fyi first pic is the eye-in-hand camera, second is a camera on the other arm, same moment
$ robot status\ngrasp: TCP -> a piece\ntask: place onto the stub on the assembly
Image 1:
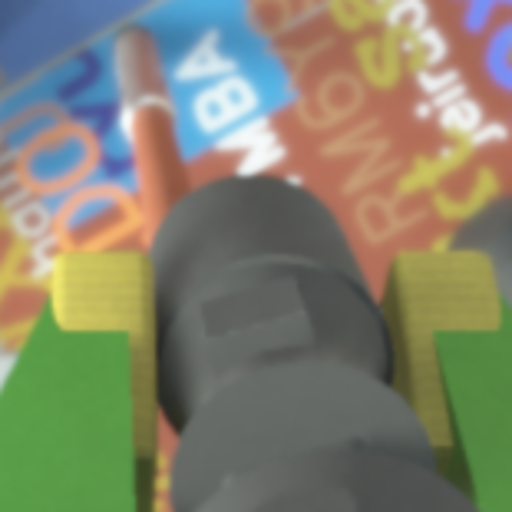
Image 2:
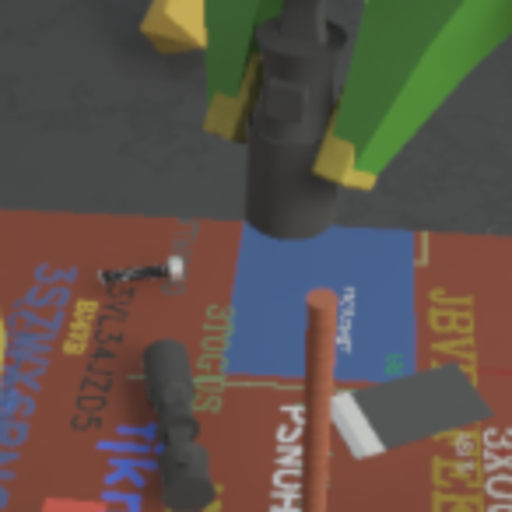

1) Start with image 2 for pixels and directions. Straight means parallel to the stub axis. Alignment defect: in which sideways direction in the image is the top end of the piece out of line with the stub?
Right

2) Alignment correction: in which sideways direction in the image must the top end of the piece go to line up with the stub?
Left

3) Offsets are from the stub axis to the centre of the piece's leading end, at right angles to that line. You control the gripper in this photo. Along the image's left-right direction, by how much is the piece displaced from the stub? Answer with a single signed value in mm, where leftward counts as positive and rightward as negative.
+6.6 mm

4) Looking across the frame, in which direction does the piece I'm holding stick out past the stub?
To the left.

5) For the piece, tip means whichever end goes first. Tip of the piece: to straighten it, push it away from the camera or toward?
Away

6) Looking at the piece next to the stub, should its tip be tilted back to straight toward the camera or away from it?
Its tip should be tilted back away from the camera.

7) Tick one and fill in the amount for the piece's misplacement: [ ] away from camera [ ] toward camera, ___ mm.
Toward camera, 3.5 mm

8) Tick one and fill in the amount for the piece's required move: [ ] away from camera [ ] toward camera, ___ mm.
Away from camera, 3.5 mm

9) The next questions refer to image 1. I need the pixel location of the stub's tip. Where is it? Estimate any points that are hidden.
(182, 268)

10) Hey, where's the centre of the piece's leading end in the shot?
(248, 270)

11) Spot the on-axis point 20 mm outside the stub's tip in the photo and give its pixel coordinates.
(197, 340)

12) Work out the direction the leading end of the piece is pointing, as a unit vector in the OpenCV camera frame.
[0.02, -0.34, 0.94]

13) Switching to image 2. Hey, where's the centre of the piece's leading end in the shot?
(289, 215)

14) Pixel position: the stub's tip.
(322, 298)

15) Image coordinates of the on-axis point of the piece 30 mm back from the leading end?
(299, 64)

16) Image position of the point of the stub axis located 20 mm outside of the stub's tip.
(326, 213)

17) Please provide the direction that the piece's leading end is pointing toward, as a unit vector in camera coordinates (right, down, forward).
[-0.04, 0.78, 0.62]

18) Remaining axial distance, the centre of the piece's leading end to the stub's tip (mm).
22.1 mm

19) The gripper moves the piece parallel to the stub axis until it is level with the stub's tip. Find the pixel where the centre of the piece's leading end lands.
(287, 309)

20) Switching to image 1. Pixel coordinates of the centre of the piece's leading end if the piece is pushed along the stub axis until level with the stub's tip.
(223, 200)

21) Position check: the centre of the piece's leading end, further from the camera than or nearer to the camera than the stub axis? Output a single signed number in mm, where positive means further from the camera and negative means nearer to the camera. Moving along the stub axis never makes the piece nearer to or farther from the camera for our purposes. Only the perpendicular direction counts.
-5.2
